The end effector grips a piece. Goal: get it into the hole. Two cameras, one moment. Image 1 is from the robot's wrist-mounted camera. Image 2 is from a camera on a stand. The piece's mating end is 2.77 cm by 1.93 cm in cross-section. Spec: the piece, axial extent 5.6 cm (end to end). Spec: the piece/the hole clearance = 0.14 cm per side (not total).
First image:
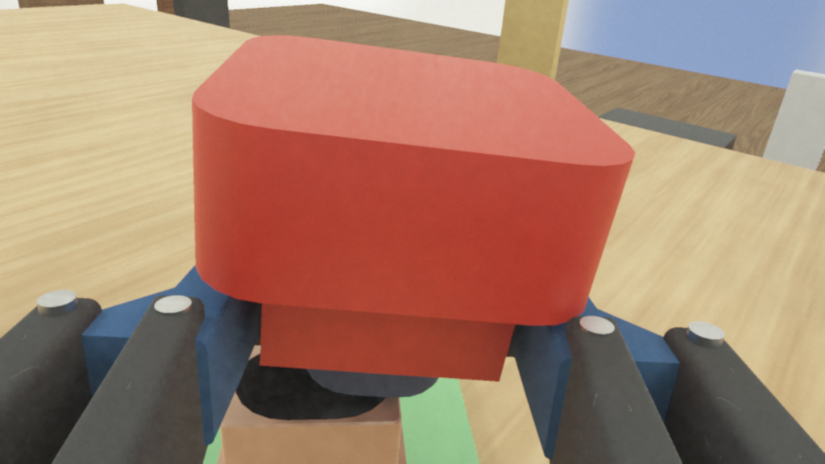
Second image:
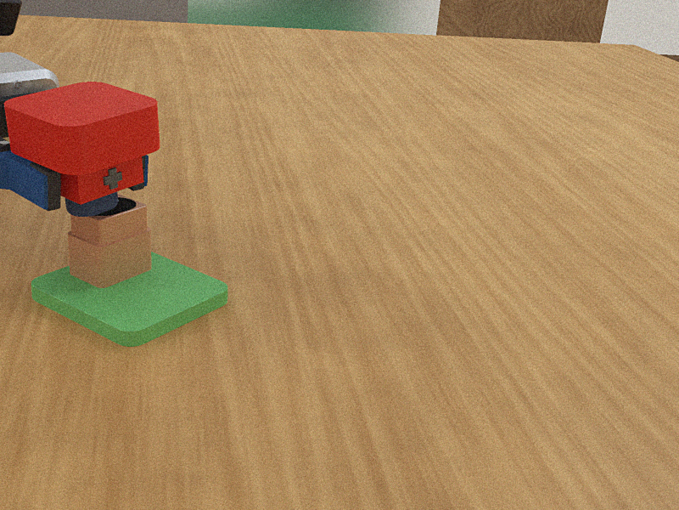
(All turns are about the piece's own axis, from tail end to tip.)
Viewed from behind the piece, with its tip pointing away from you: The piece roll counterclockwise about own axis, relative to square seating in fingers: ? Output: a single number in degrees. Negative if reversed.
3
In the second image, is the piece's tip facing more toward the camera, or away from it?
away
